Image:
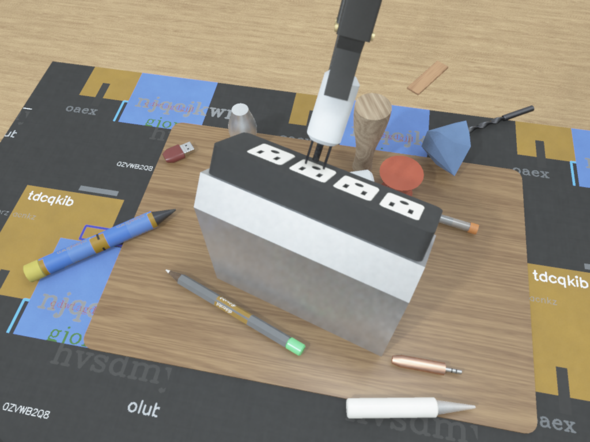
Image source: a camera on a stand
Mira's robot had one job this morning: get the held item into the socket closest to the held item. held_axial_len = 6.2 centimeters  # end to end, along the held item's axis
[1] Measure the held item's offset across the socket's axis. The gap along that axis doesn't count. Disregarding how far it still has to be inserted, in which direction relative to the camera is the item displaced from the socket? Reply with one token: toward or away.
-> away
